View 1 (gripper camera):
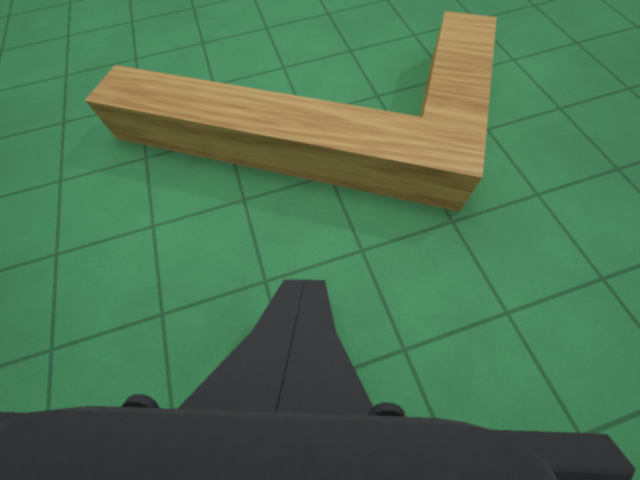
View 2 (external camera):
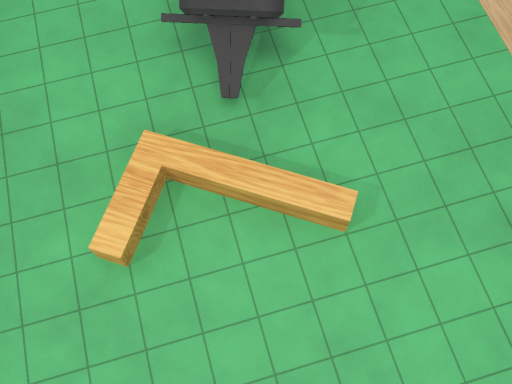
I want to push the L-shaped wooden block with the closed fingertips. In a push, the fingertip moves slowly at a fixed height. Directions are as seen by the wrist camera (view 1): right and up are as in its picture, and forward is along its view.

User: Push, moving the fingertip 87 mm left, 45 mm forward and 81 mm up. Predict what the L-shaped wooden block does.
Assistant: It slides, and turns clockwise by about 5° (seen from above).

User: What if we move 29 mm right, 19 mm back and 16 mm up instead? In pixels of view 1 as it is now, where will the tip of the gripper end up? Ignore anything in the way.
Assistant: (412, 240)
